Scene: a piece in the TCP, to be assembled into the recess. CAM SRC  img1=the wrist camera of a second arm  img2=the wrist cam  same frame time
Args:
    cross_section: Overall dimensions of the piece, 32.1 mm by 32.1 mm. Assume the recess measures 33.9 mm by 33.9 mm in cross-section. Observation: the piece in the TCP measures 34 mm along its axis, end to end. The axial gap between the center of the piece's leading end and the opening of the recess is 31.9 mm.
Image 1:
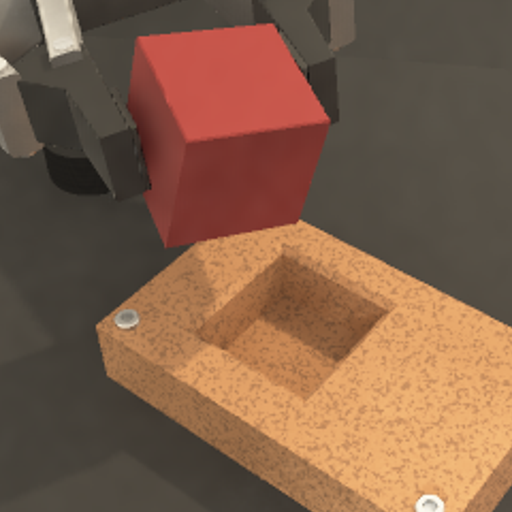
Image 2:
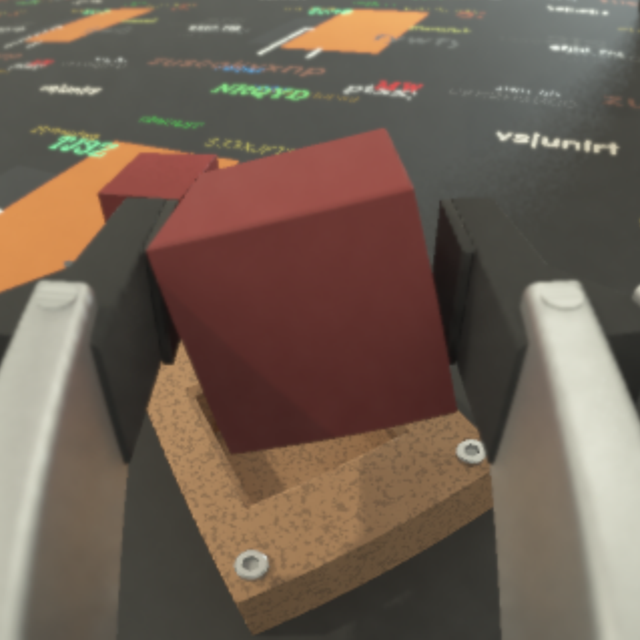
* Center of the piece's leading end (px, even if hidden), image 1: (208, 184)
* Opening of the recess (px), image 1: (291, 316)
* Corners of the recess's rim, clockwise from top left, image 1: (193, 327), (281, 248), (388, 305), (303, 394)
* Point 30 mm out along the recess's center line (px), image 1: (286, 226)
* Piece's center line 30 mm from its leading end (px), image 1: (230, 90)
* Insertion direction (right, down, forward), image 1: [0.02, 0.75, 0.66]
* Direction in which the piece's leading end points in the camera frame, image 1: [-0.23, 0.66, 0.71]
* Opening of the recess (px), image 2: (290, 412)
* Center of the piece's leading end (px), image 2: (340, 373)
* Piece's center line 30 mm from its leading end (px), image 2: (290, 202)
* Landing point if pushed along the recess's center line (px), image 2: (347, 481)
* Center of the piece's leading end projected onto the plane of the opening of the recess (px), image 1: (219, 280)
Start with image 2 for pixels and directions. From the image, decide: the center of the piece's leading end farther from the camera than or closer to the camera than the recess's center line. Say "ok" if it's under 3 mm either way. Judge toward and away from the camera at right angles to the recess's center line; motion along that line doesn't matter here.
Closer
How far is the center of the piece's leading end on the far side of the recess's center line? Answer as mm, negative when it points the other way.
-19.9
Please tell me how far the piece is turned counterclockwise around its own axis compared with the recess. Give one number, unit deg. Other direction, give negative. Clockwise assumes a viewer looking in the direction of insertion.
-28
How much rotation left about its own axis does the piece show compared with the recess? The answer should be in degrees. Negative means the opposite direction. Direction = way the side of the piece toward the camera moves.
28
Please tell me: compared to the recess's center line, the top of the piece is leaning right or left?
Left
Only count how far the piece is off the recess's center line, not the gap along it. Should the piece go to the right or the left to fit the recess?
It should go to the left.
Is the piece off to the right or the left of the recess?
It's off to the right.
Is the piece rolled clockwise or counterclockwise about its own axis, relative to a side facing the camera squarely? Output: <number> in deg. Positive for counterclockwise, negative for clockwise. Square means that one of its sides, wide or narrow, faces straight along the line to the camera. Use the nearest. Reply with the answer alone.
-8
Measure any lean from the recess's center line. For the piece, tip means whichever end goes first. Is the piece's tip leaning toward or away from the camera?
It's leaning toward the camera.
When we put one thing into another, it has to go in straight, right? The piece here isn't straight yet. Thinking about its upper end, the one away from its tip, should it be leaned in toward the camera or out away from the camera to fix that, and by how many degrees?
In toward the camera, 12 degrees.
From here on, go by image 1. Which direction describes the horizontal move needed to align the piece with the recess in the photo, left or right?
Right
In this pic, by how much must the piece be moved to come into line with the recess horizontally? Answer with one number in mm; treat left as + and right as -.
-17.0 mm
